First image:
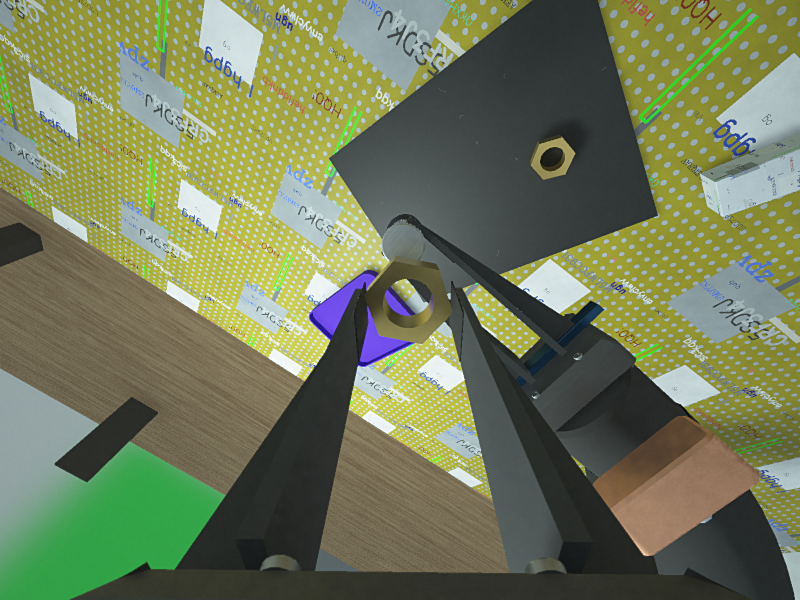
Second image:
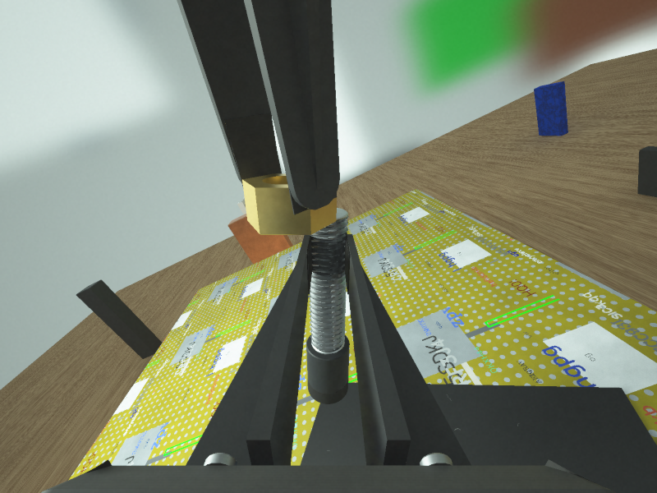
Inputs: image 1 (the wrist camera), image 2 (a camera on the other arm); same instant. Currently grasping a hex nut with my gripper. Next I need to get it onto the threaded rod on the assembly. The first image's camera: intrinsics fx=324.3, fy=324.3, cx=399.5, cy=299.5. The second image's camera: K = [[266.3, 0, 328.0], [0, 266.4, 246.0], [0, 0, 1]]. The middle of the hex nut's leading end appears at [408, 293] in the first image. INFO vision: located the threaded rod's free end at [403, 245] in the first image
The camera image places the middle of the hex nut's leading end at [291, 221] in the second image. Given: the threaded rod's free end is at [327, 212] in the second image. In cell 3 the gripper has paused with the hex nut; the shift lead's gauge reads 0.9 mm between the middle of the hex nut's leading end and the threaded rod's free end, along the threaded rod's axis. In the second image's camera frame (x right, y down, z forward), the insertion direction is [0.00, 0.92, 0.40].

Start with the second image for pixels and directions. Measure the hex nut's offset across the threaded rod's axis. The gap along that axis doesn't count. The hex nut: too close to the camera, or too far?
Too close

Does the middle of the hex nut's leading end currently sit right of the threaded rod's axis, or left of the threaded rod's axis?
Left

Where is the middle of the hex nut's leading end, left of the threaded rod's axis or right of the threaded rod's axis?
Left
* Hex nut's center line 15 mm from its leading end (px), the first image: [408, 301]
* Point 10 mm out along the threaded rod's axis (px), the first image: [402, 247]
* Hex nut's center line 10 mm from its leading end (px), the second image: [290, 201]
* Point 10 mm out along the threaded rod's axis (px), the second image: [327, 194]
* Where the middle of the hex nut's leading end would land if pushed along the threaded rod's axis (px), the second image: [291, 223]
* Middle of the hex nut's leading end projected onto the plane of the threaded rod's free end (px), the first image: [408, 293]

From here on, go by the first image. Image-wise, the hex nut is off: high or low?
Low

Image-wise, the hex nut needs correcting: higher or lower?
Higher
